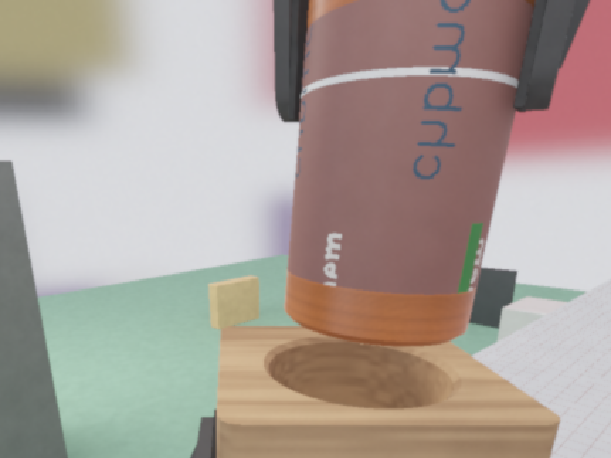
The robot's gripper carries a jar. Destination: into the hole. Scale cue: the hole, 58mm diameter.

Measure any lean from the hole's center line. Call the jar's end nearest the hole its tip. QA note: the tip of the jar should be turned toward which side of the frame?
Right
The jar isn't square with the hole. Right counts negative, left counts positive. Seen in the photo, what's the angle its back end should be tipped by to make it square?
2°
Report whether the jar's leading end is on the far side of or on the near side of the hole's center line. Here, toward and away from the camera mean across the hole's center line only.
near side
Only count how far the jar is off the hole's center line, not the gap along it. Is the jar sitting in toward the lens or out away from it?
in
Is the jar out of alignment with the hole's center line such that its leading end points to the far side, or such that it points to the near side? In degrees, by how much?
near side, 1 degree
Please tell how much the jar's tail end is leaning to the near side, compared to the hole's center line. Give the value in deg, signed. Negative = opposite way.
-1
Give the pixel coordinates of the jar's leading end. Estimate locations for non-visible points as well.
[369, 320]
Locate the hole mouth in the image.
[356, 365]
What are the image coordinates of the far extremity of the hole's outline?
[360, 338]
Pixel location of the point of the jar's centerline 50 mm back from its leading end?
[396, 141]
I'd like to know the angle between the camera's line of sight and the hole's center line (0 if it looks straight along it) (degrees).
69 degrees
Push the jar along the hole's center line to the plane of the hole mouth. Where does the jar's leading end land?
[364, 372]
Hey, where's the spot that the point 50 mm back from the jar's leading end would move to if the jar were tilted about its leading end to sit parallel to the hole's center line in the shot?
[389, 140]
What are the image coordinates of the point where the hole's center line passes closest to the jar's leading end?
[362, 314]
